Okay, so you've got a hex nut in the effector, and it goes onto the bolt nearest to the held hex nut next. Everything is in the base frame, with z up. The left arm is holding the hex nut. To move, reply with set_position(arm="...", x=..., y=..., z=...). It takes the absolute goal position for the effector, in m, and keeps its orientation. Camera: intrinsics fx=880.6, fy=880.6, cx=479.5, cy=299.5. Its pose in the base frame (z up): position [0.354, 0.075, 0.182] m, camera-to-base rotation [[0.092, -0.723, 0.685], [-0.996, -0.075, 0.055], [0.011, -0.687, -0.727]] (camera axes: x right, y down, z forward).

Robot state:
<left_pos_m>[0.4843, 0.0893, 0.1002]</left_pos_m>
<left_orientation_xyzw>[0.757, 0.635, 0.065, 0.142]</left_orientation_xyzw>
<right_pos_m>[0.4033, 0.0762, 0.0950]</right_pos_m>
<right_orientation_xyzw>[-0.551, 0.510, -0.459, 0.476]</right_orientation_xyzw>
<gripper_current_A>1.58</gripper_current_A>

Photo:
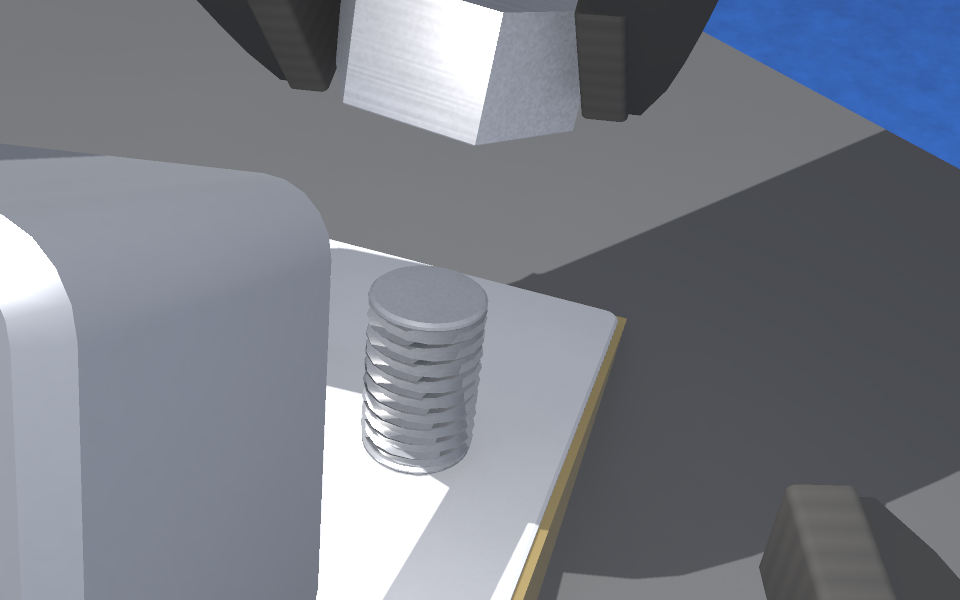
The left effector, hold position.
set_position(arm="left", x=0.4843, y=0.0893, z=0.1002)
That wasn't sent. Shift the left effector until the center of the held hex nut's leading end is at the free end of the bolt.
set_position(arm="left", x=0.4714, y=0.0924, z=0.0636)
